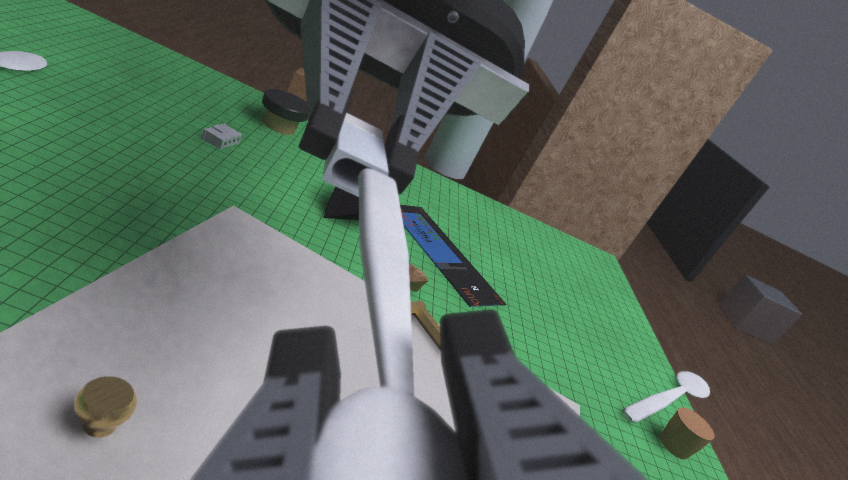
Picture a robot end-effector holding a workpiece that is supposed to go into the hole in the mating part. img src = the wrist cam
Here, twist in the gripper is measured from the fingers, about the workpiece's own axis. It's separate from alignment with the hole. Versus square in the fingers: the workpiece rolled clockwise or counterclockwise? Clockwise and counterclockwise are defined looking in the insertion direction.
clockwise
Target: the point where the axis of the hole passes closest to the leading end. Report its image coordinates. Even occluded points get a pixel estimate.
(355, 185)
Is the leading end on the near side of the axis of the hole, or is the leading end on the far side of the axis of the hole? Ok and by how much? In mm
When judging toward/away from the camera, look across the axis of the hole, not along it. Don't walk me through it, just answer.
near side, 2.5 mm
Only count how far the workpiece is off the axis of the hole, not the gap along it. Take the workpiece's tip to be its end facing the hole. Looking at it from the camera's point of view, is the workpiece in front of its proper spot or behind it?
front
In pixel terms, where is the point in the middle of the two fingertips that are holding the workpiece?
(389, 346)
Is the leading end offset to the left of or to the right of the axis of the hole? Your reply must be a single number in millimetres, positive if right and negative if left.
6.8
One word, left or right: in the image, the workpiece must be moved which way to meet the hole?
left
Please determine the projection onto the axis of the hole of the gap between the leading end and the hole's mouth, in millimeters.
8.1 mm
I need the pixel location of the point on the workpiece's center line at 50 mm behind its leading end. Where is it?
(384, 249)
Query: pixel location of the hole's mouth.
(355, 176)
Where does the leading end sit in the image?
(377, 176)
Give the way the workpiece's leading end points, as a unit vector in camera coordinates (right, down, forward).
[-0.11, -0.44, 0.89]
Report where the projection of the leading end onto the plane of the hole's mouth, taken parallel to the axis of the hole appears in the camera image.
(376, 168)
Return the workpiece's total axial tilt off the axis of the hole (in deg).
0°
